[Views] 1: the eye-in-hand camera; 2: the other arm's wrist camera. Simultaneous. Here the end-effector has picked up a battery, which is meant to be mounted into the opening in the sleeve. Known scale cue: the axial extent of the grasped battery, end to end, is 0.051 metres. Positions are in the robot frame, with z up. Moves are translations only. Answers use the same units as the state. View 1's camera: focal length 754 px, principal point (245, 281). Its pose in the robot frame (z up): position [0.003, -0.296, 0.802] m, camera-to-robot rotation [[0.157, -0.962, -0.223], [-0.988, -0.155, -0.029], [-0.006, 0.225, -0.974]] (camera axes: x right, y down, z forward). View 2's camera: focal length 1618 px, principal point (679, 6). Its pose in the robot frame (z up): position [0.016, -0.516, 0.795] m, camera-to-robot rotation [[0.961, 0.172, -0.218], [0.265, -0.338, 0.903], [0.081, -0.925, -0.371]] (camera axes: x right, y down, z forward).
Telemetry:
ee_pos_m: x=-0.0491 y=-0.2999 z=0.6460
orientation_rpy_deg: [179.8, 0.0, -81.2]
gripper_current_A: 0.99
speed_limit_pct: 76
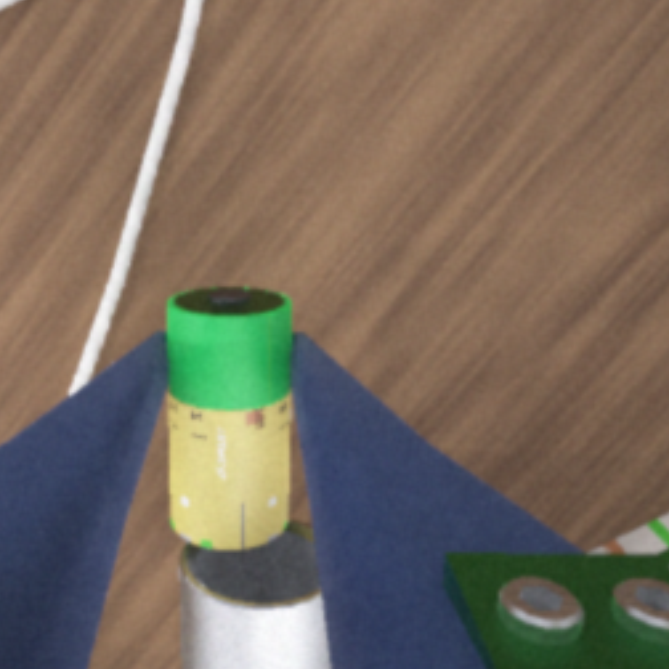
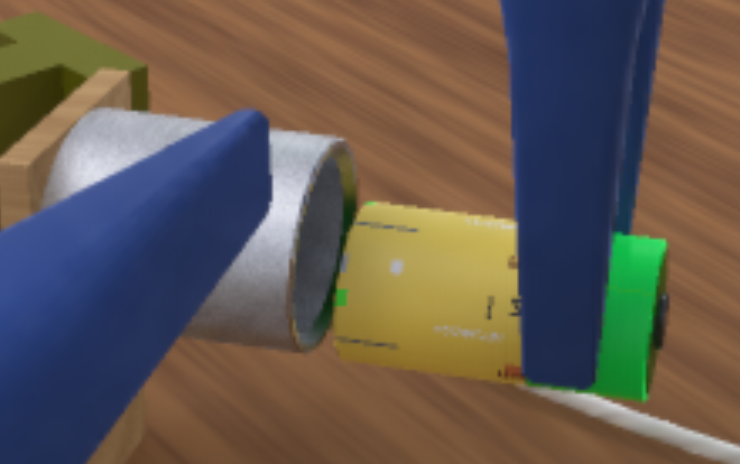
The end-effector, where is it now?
x=-0.0491 y=-0.2999 z=0.6460
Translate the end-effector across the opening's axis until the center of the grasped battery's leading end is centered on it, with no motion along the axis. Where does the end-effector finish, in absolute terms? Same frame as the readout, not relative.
x=-0.0481 y=-0.3067 z=0.6561
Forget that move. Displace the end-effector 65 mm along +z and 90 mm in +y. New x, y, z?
x=-0.0491 y=-0.2099 z=0.7110
